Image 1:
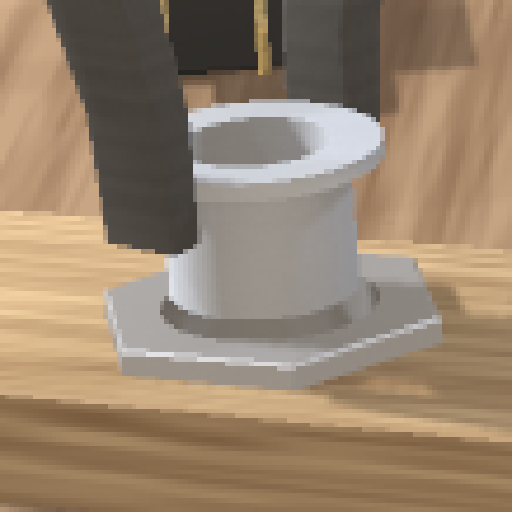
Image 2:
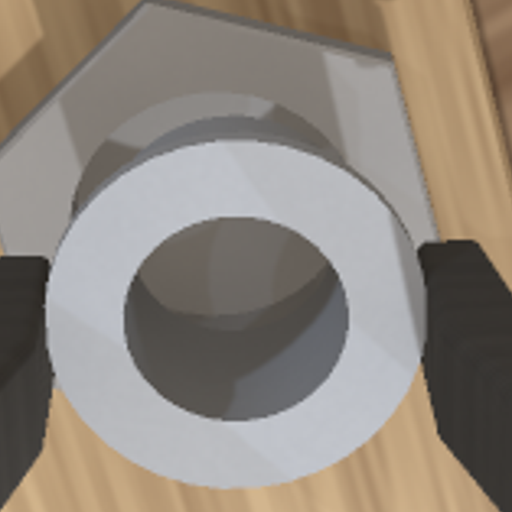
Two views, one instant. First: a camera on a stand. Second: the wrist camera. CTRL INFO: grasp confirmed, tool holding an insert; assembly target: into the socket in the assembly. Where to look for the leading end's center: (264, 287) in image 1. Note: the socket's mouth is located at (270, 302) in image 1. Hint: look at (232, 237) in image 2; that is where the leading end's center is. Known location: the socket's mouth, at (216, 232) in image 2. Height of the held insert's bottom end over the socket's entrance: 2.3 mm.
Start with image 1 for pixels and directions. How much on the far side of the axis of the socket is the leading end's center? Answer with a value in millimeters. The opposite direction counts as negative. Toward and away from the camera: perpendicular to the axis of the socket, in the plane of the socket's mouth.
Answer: -1
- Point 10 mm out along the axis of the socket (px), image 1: (263, 216)
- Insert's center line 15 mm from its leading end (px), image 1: (254, 156)
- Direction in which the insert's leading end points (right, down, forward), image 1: [0.08, 0.97, 0.23]
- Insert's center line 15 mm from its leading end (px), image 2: (235, 311)
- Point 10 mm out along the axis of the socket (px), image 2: (217, 279)
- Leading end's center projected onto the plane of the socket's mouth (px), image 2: (232, 227)
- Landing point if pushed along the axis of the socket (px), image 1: (266, 306)
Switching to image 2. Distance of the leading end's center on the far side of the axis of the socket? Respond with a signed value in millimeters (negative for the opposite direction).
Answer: 0
